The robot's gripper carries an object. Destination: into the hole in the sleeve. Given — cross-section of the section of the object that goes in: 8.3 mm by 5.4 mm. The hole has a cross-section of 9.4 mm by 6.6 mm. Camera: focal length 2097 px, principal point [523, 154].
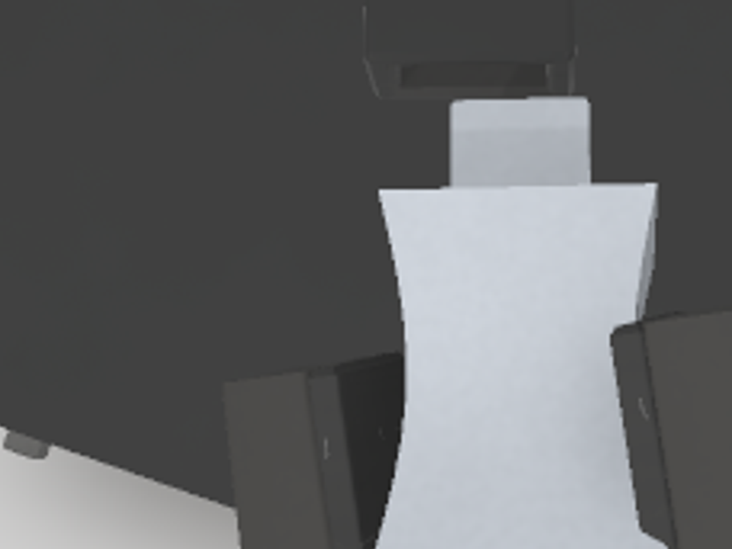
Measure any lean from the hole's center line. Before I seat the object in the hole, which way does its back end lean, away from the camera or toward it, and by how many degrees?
Toward the camera, by 10 degrees.

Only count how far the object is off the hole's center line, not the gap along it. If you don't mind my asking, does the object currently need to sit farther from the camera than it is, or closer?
farther

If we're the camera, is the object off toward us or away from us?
toward us

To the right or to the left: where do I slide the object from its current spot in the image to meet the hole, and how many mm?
To the left, 3 mm

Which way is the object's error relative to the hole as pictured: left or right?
Right

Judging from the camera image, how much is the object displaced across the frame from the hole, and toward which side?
3 mm toward the right

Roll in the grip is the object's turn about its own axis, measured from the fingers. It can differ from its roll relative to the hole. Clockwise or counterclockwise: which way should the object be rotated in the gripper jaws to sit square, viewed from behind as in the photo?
Counterclockwise

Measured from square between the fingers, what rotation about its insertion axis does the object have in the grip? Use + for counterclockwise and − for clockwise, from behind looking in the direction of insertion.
-21°

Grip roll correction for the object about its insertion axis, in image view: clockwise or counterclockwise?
counterclockwise
